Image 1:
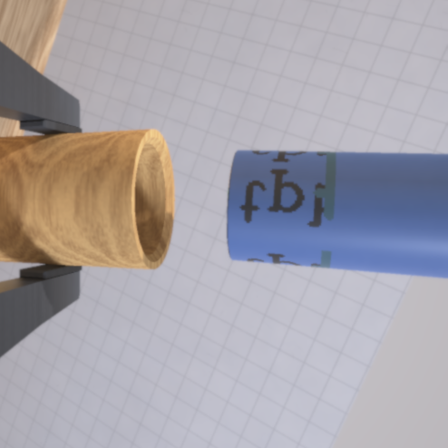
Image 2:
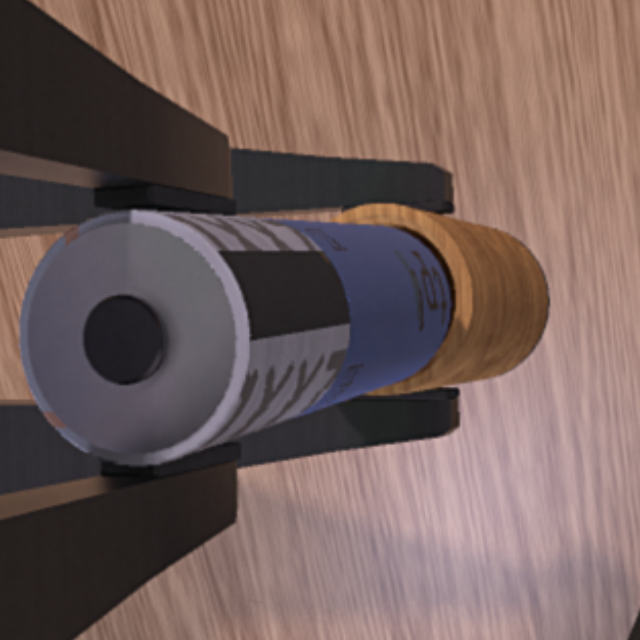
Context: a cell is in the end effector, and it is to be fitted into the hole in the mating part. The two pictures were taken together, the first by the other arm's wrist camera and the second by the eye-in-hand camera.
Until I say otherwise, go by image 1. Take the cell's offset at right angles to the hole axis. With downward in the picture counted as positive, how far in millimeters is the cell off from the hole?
+1.1 mm
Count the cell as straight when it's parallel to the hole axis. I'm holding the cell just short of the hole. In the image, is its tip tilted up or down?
Up
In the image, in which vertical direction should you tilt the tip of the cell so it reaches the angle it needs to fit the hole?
Down
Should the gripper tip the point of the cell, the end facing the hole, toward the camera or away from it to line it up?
Away from it
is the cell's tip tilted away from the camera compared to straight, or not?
no
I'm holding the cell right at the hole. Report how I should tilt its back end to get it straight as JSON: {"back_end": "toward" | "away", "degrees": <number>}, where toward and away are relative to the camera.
{"back_end": "toward", "degrees": 3}
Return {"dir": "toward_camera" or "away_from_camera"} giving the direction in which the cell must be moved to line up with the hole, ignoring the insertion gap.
{"dir": "toward_camera"}
